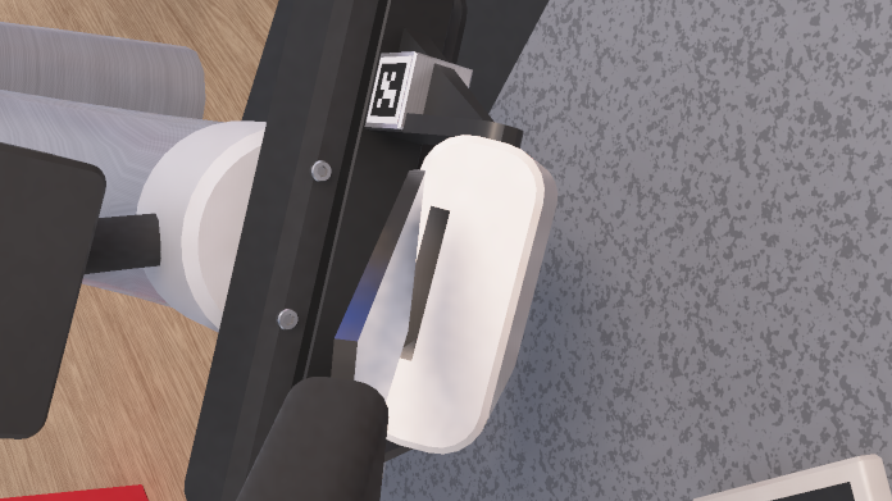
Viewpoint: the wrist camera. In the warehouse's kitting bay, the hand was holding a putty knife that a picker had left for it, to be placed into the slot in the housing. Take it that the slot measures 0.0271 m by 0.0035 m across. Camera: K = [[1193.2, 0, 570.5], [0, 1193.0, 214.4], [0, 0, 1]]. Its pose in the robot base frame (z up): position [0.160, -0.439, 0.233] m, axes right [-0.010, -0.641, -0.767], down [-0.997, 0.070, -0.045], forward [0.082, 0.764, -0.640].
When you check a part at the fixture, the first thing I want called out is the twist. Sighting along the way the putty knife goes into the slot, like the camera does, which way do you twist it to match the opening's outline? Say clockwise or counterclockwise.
clockwise
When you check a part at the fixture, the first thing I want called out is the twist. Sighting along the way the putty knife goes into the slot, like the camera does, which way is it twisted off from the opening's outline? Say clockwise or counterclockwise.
counterclockwise
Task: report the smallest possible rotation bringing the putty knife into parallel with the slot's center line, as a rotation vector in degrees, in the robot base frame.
[-1, 12, 14]
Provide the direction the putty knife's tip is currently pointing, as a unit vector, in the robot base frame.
[0.39, 0.70, -0.59]
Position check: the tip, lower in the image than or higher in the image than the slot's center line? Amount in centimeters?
Higher, 0.88 cm
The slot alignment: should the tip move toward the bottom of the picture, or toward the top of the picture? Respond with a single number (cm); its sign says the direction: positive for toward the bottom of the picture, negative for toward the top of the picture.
0.88
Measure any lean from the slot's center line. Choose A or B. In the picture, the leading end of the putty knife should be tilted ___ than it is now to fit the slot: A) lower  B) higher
A
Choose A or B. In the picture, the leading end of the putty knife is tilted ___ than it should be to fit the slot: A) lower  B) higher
B
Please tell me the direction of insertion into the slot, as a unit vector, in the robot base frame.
[0.09, 0.75, -0.66]
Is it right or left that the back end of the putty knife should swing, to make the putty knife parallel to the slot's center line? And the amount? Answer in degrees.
Left, 1°
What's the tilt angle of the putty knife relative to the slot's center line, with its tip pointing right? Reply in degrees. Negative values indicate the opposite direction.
-1
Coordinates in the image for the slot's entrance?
(421, 283)
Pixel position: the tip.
(414, 235)
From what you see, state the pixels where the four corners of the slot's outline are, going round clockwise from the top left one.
(430, 205), (450, 210), (411, 361), (392, 356)
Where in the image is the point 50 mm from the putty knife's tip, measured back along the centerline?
(364, 375)
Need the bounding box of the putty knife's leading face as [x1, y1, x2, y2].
[404, 169, 425, 298]
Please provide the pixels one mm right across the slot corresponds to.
5.7
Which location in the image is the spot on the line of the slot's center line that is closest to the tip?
(403, 290)
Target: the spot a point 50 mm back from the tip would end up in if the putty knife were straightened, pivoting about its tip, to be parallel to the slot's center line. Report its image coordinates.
(349, 244)
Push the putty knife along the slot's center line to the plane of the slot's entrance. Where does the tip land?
(431, 232)
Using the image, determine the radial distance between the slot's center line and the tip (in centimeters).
0.90 cm
